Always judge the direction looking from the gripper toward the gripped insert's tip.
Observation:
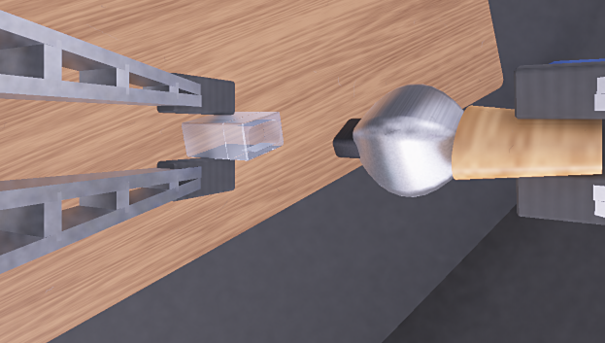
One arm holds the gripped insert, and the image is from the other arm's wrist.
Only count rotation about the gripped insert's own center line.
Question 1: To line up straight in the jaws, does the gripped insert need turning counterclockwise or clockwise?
clockwise
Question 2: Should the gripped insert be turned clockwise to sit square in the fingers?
yes
